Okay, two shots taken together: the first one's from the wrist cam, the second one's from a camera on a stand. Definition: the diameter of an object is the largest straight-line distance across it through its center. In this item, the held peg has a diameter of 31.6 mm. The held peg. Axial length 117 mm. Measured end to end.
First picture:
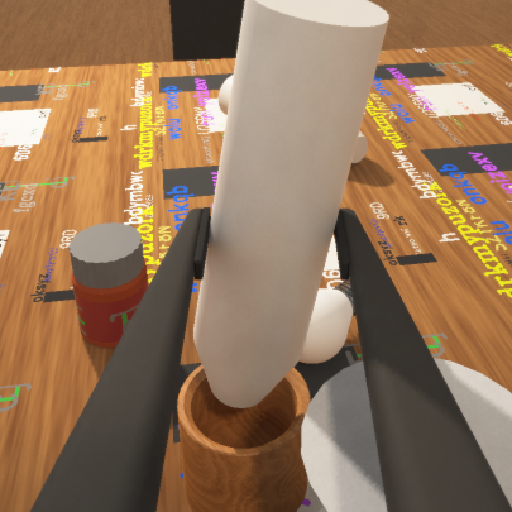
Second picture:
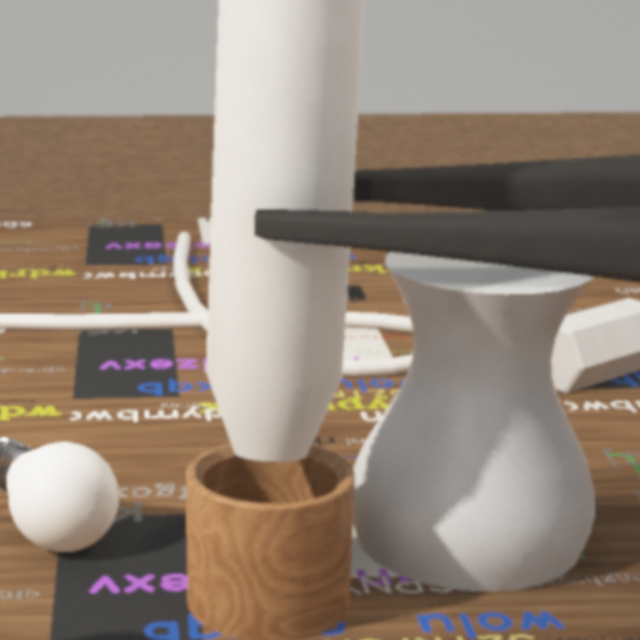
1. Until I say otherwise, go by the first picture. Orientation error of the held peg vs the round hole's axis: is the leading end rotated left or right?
left

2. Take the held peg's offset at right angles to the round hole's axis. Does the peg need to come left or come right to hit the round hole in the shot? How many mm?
Right, 1.6 mm

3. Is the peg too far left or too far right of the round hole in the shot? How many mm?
Left, 1.6 mm

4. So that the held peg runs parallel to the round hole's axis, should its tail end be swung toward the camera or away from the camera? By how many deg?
away, 2°

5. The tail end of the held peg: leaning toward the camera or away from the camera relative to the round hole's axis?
toward
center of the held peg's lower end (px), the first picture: (238, 384)
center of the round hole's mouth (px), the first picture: (244, 398)
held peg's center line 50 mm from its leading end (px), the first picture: (266, 249)
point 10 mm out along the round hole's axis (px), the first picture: (243, 373)
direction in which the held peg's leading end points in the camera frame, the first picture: [-0.17, 0.88, 0.45]
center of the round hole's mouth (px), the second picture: (270, 471)
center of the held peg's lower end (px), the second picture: (270, 452)
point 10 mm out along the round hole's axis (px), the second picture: (271, 432)
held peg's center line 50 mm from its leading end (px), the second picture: (280, 238)
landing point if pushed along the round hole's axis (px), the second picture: (270, 474)
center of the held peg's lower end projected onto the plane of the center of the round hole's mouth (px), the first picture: (239, 398)

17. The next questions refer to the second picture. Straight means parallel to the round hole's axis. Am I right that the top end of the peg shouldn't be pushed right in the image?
Yes

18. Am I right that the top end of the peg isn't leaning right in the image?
No
